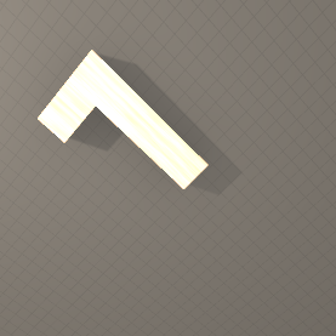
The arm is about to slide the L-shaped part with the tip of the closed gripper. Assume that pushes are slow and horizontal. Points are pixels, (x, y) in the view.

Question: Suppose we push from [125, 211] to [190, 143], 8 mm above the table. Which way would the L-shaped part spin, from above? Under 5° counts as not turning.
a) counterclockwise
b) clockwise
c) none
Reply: a
